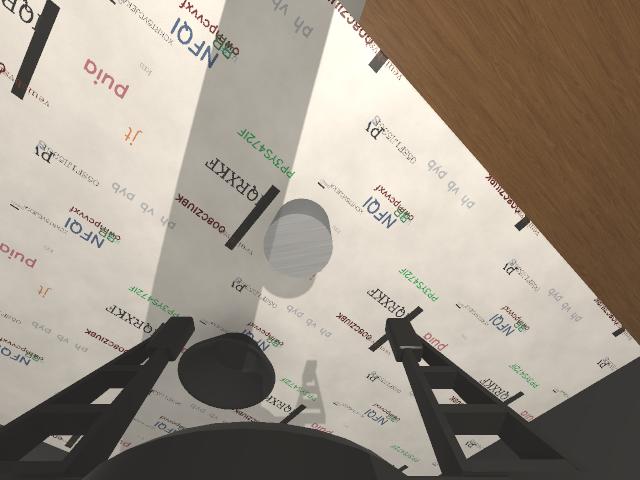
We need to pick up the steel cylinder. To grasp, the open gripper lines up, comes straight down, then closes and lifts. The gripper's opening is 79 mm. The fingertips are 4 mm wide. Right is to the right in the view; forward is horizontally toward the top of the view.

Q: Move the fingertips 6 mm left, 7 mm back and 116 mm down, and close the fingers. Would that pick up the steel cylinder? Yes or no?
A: Yes

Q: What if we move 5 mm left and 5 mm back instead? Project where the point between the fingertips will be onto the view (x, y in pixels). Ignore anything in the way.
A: [280, 332]

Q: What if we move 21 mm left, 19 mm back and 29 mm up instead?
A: [221, 427]
